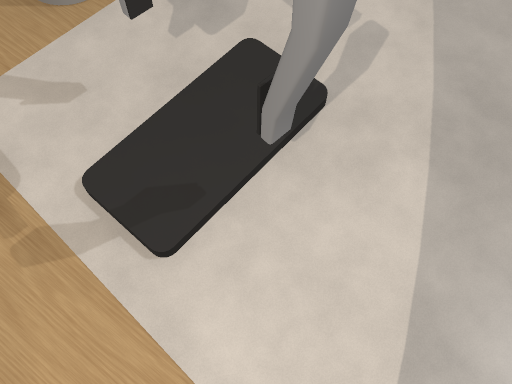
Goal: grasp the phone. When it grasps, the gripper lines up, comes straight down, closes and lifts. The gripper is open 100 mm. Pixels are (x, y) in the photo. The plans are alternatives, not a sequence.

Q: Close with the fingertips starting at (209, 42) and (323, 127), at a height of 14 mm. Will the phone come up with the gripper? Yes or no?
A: No

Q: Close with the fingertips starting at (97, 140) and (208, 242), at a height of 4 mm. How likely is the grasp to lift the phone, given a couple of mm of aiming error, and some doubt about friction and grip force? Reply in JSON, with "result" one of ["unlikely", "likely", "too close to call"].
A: {"result": "likely"}

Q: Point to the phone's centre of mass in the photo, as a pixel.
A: (211, 137)

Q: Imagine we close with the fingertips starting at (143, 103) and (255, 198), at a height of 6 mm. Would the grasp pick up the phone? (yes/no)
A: yes

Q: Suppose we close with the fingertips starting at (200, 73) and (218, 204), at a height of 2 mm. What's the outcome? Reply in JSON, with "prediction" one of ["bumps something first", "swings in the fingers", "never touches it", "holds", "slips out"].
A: {"prediction": "bumps something first"}

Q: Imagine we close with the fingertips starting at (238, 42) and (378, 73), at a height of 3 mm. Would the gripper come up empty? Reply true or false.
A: true

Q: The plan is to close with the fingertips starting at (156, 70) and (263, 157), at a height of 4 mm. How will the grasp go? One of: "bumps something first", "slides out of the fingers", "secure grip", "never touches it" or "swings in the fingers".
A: bumps something first

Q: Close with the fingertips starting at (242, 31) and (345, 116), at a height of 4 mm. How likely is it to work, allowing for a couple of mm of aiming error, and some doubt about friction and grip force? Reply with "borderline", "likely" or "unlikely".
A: borderline
